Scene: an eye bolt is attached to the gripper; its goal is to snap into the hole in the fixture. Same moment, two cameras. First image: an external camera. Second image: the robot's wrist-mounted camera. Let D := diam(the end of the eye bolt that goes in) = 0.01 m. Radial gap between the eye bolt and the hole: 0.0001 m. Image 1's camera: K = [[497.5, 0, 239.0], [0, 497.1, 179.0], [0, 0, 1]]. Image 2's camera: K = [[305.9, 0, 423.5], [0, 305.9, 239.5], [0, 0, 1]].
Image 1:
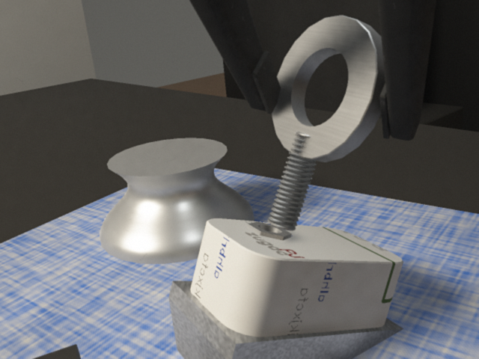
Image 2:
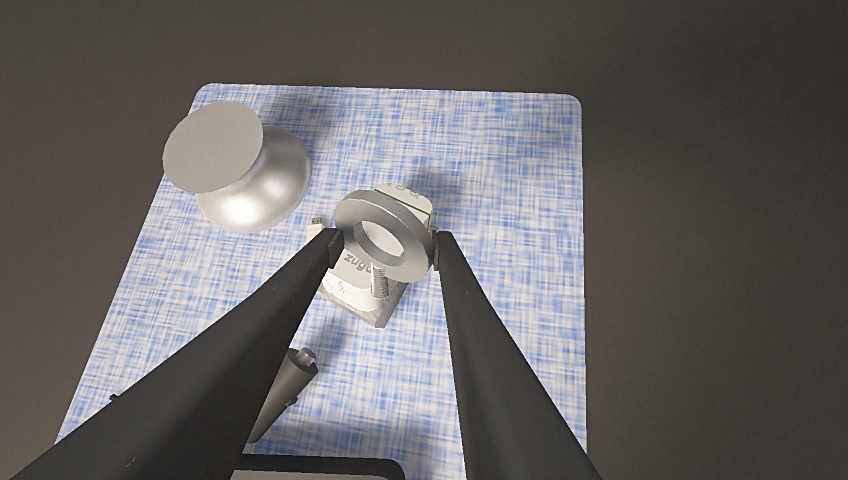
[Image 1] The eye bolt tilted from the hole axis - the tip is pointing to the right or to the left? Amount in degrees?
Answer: 3° left
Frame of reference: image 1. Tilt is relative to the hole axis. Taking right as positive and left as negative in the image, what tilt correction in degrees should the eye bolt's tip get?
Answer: 3°
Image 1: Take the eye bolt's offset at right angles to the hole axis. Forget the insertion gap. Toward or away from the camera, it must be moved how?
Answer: Away from the camera
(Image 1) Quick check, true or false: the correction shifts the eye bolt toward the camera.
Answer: False
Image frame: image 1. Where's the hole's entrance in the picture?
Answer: x=269, y=228
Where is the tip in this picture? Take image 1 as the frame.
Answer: x=281, y=225
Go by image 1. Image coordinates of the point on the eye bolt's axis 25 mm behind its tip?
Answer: x=304, y=152
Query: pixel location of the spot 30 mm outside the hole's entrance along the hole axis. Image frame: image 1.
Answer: x=287, y=160
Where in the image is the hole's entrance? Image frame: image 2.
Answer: x=354, y=240
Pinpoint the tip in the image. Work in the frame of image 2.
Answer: x=380, y=291
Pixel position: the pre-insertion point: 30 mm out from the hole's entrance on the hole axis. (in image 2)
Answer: x=348, y=208
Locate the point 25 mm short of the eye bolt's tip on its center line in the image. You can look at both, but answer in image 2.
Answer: x=381, y=266
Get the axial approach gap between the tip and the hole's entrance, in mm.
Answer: 12.8
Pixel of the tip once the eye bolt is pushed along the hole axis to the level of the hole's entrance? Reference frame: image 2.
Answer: x=381, y=302
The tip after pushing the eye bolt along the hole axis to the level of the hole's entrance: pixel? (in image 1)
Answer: x=271, y=261
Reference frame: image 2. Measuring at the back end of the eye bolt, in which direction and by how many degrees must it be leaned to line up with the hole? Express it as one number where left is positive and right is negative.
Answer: +3°
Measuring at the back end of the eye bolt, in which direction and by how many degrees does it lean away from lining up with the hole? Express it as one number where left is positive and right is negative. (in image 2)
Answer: -3°
